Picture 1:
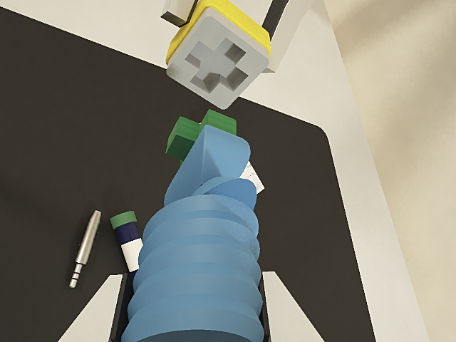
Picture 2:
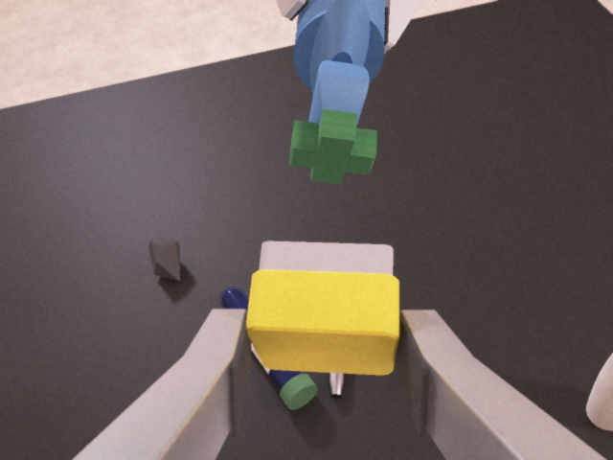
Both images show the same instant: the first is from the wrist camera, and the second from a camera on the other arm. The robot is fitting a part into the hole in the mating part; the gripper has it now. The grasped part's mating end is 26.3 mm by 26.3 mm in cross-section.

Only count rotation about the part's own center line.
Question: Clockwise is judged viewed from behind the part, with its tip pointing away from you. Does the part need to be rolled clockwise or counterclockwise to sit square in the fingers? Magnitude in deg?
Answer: Counterclockwise, 26°

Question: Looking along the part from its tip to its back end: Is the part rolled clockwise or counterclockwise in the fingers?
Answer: Counterclockwise

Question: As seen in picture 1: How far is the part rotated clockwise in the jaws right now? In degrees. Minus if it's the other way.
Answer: 26

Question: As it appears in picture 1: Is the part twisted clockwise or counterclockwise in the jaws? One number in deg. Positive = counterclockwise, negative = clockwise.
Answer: -26
